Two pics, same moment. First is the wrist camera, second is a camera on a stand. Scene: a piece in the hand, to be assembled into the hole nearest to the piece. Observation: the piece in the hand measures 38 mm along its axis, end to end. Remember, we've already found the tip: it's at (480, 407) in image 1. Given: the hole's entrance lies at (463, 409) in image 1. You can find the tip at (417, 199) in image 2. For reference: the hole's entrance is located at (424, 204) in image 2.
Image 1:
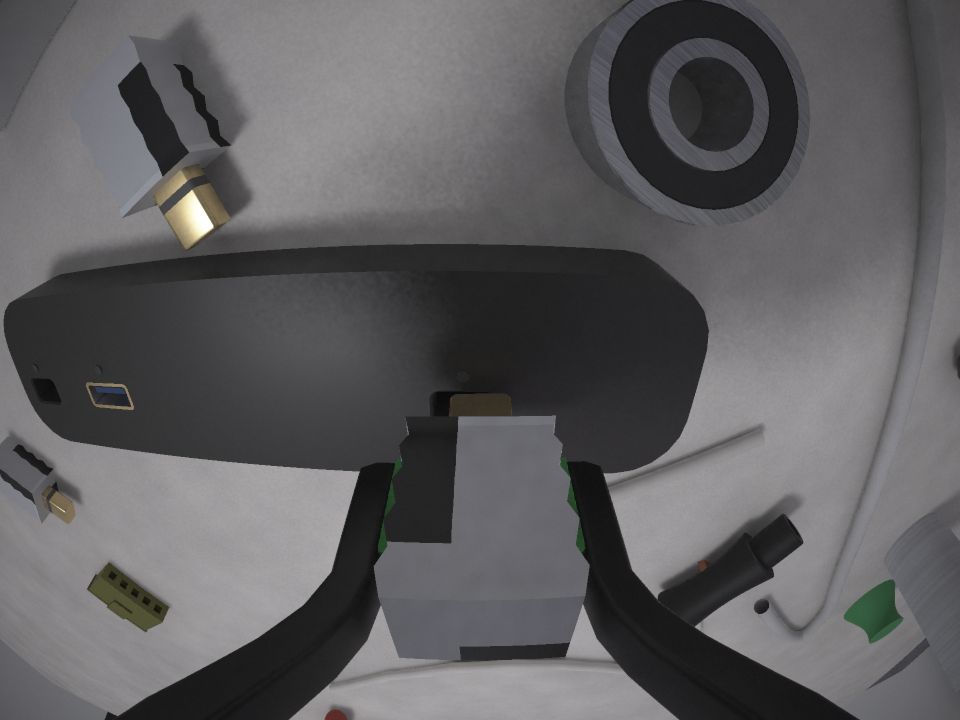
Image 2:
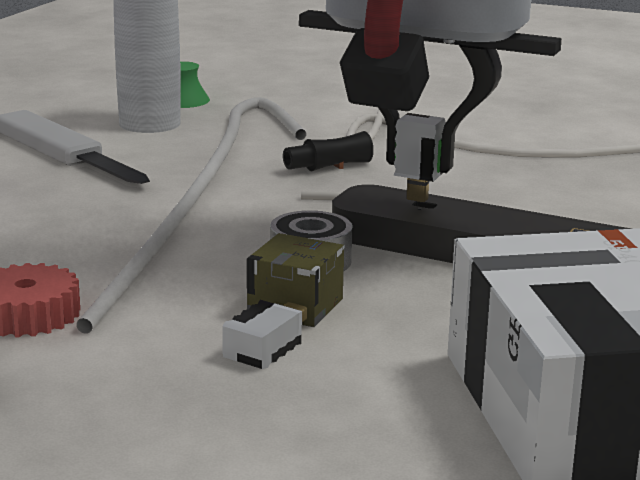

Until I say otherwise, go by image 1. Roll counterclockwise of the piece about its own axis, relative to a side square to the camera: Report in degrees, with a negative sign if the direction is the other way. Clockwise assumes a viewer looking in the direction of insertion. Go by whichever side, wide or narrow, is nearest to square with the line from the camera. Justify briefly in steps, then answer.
Across its tip, its midline runs from (452, 408) to (508, 407)
Square to the camera, that would run from (452, 408) to (508, 407)
So it's rolled about 0°
=> 0
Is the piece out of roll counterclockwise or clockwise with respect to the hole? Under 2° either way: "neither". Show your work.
Across its tip, its midline runs from (452, 408) to (508, 407)
Matched to the hole, that would run from (452, 407) to (508, 408)
So it's rolled about 1° counterclockwise
=> neither
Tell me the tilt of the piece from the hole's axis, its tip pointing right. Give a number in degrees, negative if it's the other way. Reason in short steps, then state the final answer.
Tip at (480, 407)
30 mm back along its center line: (481, 566)
If it were straight, that would be at (481, 566)
The difference has a component of 0.0 px right
At about 9.47 px/mm, that's 0.0 / 9.47 = 0.0 mm
Its rear end leans asin(0.0 / 30) = 0° that way
=> 0
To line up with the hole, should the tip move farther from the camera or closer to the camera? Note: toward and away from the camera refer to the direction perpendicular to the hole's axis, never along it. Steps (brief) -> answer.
Image 1: tip at (480, 407), hole at (463, 409)
Image 2: tip at (417, 199), hole at (424, 204)
Let g be the gap along the axis, d the offset away from image 1's camera, and s the offset to the right in image 1
s ≈ 2.8 mm
In image 1 it looks -0.4 mm out along the axis: 0.57 g + 0.82 d - 0.03 s = -0.4
In image 2 it looks 2.4 mm out along the axis: 0.94 g + 0.33 d + 0.12 s = 2.4
Solving: g = 3.1 mm, d = -2.5 mm
=> farther
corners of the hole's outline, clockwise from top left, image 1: (431, 392), (494, 393), (493, 425), (433, 424)
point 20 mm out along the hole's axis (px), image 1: (458, 496)
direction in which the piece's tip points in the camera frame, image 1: [0.00, -0.49, 0.87]
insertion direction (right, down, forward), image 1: [0.00, -0.49, 0.87]
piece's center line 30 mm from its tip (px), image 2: (420, 136)
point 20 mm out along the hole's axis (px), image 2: (426, 163)
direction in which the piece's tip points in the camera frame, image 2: [-0.02, 0.92, 0.38]
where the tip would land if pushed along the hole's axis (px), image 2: (416, 205)
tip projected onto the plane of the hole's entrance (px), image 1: (480, 397)
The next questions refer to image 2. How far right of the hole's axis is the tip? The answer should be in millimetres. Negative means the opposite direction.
-3.5
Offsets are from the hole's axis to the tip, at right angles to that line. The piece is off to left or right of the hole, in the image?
Left
